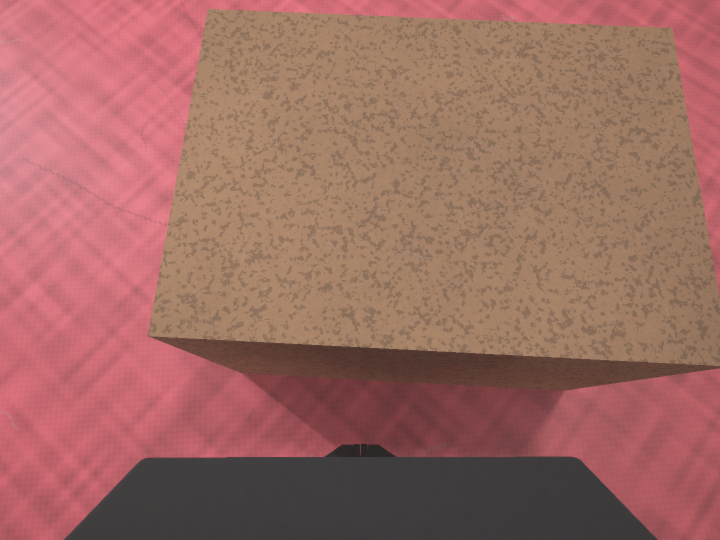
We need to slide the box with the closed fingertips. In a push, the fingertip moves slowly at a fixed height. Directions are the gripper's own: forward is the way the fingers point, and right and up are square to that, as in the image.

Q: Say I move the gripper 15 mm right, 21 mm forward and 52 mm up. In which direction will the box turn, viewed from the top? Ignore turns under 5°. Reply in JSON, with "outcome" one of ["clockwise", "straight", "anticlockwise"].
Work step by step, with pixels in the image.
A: The push goes from (360, 454) to (405, 276).
In the image, it goes mostly up.
The center of mass is at (417, 232). Projected to the push's height, it's at (408, 261).
The push's line passes through the center of mass.
Pushing up, through the center of mass, slides it with almost no turn.
Answer: {"outcome": "straight"}

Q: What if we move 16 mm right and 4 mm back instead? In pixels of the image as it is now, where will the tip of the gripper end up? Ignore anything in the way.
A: (414, 460)
